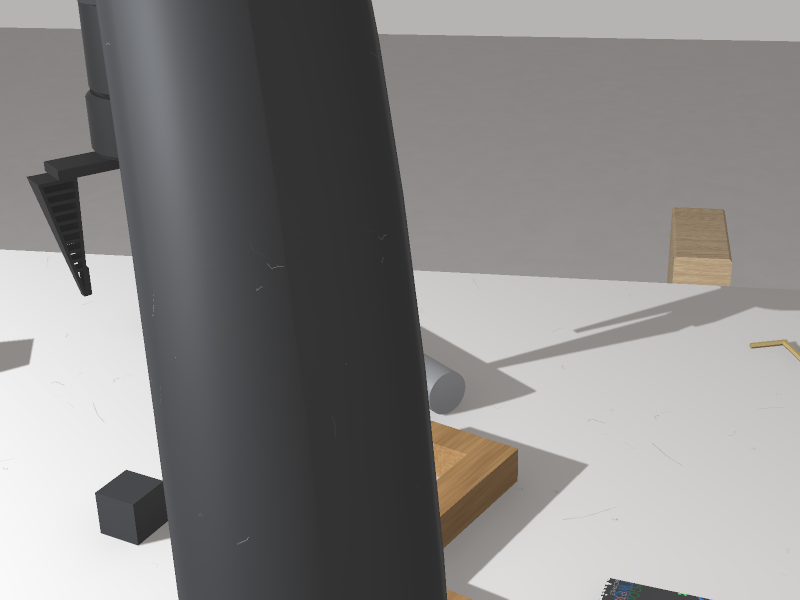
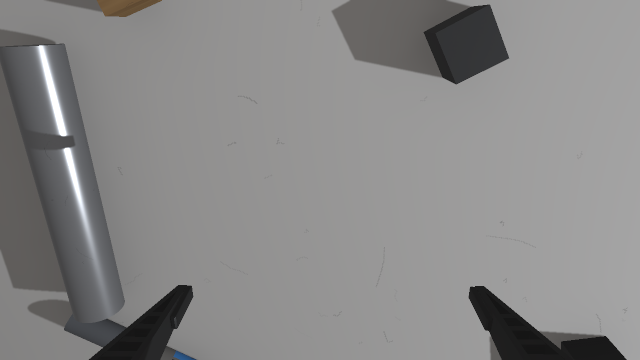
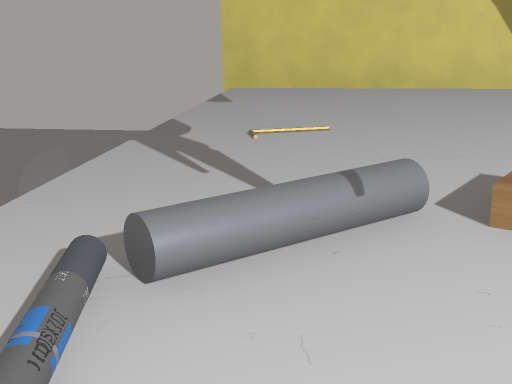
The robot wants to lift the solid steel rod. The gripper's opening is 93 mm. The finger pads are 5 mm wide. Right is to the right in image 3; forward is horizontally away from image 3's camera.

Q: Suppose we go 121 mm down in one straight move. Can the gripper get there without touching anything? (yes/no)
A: no
